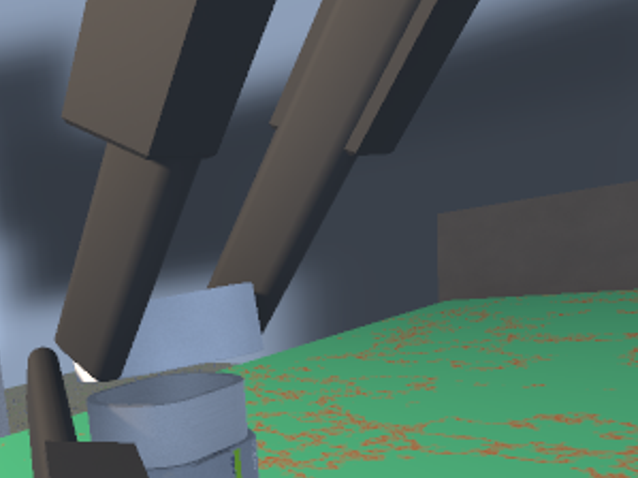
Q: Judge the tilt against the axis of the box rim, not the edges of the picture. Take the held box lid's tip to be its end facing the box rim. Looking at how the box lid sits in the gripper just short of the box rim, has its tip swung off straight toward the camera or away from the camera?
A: Its tip has swung 6° toward the camera.
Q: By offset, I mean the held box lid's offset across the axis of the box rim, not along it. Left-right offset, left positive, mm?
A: -1.3 mm
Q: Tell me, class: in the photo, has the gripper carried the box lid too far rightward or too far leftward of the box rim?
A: It has carried it too far rightward.
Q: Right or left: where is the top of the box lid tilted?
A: left
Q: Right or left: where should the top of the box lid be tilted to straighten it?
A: right
